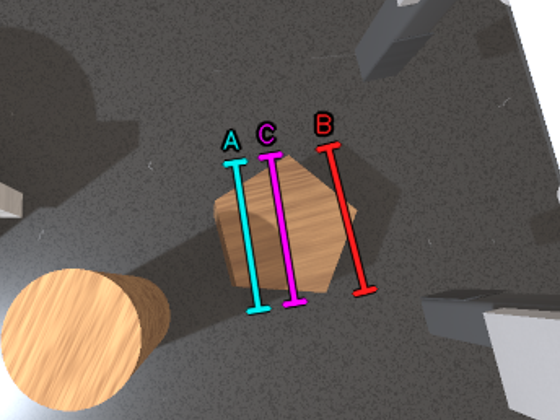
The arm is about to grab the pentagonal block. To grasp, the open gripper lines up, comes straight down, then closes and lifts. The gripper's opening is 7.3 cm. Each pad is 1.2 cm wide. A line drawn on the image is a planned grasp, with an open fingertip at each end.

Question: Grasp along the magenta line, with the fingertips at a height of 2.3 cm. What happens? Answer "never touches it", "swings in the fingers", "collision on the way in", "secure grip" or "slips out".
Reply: secure grip
